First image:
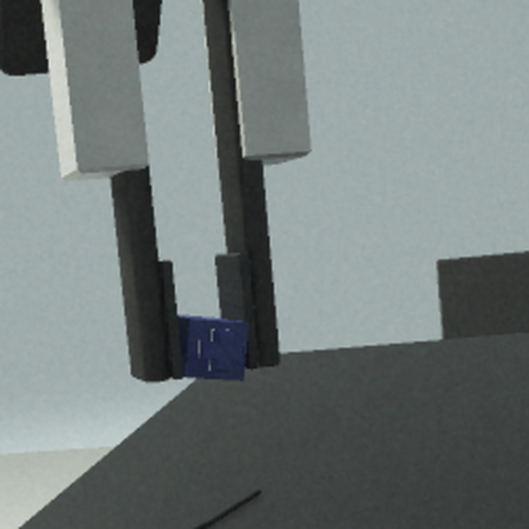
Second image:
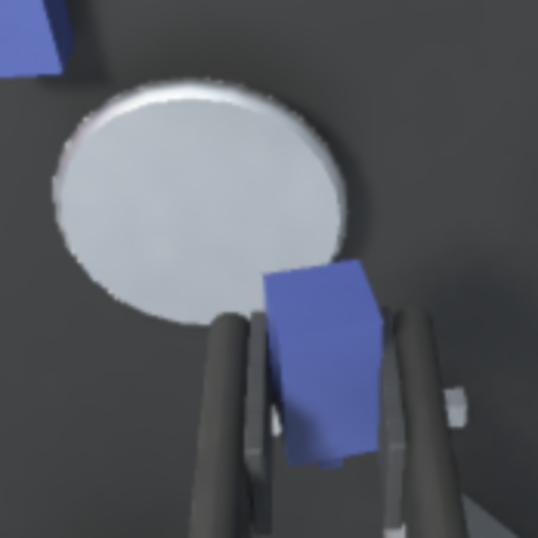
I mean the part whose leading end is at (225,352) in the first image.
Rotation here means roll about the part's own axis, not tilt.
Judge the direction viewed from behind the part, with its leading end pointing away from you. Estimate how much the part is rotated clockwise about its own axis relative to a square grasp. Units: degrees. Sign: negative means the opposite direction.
-11
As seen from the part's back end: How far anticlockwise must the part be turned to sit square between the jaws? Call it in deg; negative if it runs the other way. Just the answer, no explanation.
-11
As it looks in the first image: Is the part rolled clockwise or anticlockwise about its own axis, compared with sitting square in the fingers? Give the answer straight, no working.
clockwise
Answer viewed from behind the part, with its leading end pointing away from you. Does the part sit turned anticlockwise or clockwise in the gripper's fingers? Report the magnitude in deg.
anticlockwise, 11°
